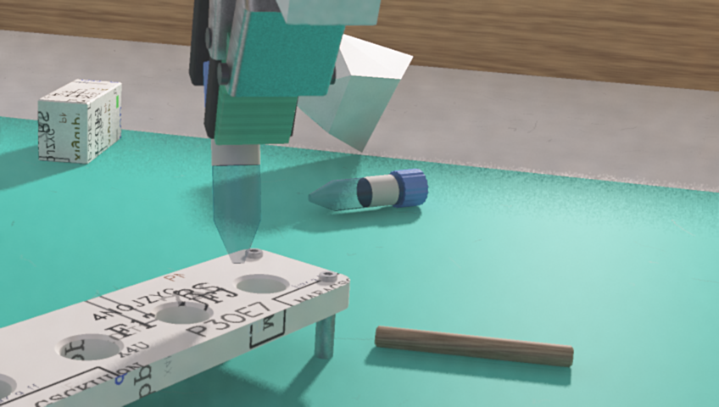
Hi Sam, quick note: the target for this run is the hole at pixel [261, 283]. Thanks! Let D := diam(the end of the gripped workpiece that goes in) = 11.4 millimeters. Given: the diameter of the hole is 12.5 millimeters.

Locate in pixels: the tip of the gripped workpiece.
[238, 263]

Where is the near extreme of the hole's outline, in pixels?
[261, 292]

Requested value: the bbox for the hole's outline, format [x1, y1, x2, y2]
[236, 275, 286, 292]

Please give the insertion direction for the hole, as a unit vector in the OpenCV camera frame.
[-0.06, 0.96, 0.27]

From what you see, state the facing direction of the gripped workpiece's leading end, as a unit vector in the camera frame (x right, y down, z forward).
[0.02, 1.00, 0.01]

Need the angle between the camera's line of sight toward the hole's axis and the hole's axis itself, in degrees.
70°

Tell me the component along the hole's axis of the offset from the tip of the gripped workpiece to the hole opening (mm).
8.9 mm

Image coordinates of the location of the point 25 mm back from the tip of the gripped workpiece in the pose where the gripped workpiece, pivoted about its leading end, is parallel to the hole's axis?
[241, 161]

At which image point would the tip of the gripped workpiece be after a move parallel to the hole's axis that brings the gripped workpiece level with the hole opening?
[237, 298]

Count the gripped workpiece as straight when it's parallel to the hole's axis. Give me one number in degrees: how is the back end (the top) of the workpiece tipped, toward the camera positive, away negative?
-16°

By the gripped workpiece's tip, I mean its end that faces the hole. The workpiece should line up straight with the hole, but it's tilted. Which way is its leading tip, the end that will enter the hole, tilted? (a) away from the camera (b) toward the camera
b

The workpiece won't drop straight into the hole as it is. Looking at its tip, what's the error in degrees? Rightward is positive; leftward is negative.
+3°

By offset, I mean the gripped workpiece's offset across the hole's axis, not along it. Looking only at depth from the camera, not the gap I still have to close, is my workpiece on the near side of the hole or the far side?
It's on the near side.

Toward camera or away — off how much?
10.6 mm toward the camera.
